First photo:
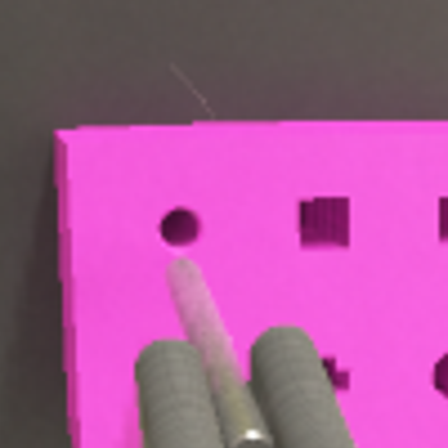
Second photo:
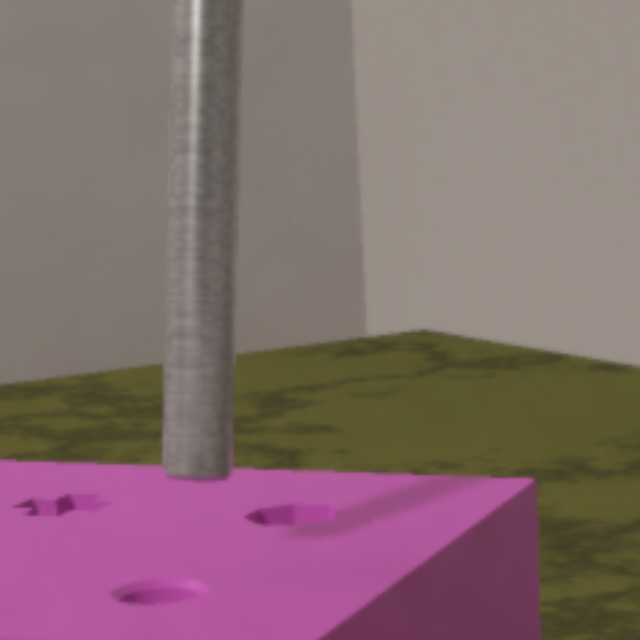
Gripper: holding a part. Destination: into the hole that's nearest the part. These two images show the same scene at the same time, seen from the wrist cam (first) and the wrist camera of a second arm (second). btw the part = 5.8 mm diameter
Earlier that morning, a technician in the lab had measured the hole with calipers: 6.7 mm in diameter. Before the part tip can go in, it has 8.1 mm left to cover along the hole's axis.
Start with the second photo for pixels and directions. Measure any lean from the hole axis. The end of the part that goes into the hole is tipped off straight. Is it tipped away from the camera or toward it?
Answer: toward

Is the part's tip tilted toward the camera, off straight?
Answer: Yes.

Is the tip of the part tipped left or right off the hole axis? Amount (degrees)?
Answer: left, 5 degrees

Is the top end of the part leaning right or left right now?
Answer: Right

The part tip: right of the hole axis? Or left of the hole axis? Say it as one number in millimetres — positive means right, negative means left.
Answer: 3.7

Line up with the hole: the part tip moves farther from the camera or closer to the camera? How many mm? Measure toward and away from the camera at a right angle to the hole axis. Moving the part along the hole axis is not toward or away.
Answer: closer, 5.0 mm

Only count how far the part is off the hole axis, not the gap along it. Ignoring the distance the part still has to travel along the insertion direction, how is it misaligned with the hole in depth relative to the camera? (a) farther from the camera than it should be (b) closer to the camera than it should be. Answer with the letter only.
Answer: a
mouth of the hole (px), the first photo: [180, 229]
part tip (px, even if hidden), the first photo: [182, 274]
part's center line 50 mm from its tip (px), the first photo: [228, 396]
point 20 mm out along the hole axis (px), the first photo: [199, 246]
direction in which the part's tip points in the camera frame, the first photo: [-0.05, -0.42, 0.90]
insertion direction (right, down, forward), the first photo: [-0.07, -0.30, 0.95]
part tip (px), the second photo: [197, 478]
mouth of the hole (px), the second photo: [159, 591]
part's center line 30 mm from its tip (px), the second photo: [205, 113]
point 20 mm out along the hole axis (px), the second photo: [142, 348]
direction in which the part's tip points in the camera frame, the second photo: [-0.03, 0.99, 0.11]
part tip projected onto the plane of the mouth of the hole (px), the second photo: [203, 572]
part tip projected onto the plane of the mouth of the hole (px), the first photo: [175, 266]
